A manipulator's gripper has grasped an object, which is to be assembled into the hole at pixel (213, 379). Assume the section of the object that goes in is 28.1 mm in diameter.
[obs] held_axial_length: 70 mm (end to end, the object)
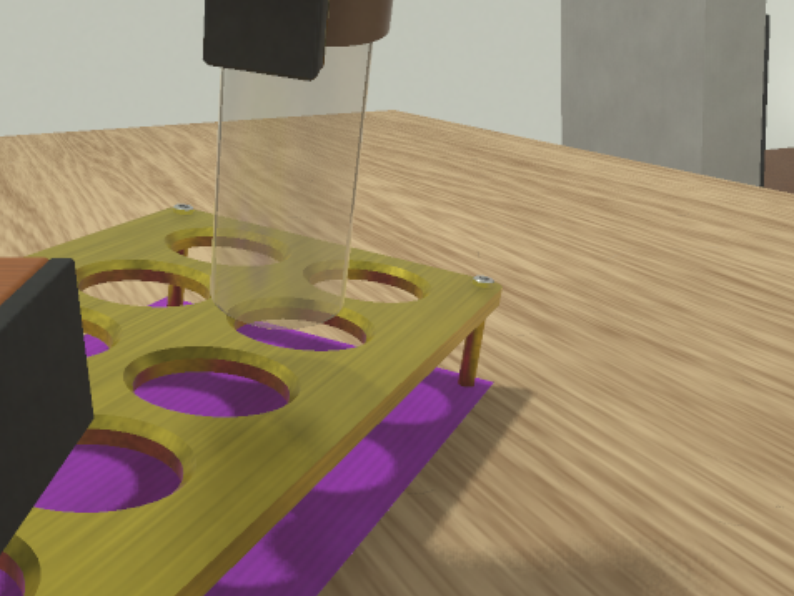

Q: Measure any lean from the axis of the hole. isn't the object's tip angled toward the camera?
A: no

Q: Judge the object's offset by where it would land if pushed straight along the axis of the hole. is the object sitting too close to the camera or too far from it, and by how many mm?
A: too far from the camera, 10.4 mm

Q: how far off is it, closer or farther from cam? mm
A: farther, 10.4 mm

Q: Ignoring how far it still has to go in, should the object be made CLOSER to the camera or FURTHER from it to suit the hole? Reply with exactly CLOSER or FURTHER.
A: CLOSER

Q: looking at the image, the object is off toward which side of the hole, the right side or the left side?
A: the right side

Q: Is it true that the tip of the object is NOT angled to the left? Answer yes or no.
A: yes

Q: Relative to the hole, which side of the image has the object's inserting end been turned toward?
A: Right
